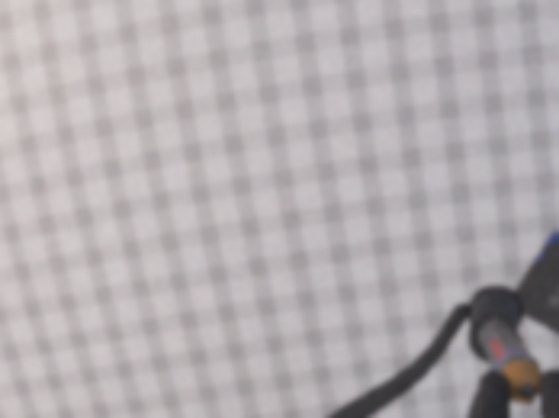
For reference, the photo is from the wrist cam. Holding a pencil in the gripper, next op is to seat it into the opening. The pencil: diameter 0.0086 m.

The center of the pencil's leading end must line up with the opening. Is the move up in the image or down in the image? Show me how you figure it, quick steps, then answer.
Leading end at (494, 336), opening at (493, 338)
Gap along the axis ≈ 8.9 mm
Pushed straight in, it lands at (494, 327)
Its miss has a component of 10.4 px up in the image
Scale that way ≈ 3.45 px/mm
Offset = 10.4 / 3.45 = 3.0 mm
Final answer: down
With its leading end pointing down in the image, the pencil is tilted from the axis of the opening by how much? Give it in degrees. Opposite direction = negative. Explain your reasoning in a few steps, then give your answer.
Leading end at (494, 336)
50 mm back along its center line: (505, 354)
If it were straight, that would be at (489, 394)
The difference has a component of 38.9 px up in the image
At about 4.38 px/mm, that's 38.9 / 4.38 = 8.9 mm
Its back end leans asin(8.9 / 50) = 10° that way, so its leading end points down in the image
Final answer: +10
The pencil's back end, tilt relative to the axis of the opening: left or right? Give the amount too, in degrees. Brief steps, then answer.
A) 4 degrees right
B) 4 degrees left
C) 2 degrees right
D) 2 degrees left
Leading end at (494, 336)
50 mm back along its center line: (505, 354)
If it were straight, that would be at (489, 394)
The difference has a component of 16.4 px right
At about 4.58 px/mm, that's 16.4 / 4.58 = 3.6 mm
Its back end leans asin(3.6 / 50) = 4° that way, so its leading end points left
Final answer: A
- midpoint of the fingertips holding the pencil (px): (525, 388)
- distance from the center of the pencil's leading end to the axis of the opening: 3.1 mm
